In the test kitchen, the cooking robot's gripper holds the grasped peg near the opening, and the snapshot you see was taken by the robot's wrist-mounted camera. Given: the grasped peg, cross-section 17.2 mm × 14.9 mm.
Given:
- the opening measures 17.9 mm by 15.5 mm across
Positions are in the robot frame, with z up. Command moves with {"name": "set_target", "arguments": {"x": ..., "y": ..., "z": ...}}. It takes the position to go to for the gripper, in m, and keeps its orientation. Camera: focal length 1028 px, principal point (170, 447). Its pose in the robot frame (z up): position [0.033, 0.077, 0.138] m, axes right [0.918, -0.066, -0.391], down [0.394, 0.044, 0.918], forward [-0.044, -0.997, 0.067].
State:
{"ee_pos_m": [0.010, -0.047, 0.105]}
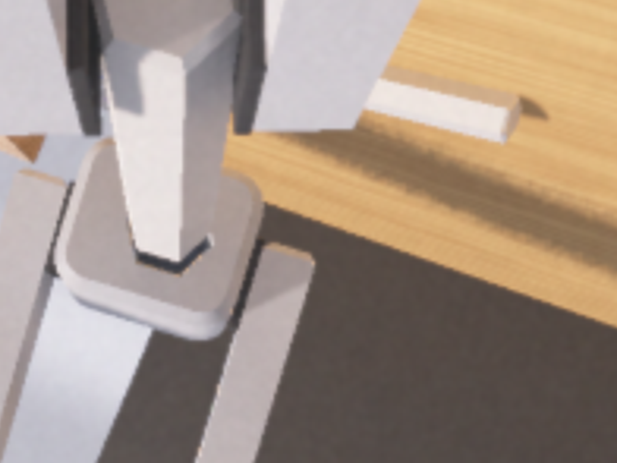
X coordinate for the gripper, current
0.010

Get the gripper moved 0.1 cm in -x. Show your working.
Now at [0.010, -0.047, 0.105]
Move by [-0.001, 0.000, 0.000]
x: 0.010 - 0.001 = 0.009
y: -0.047 + 0.000 = -0.047
z: 0.105 + 0.000 = 0.105
=> {"name": "set_target", "arguments": {"x": 0.009, "y": -0.047, "z": 0.105}}
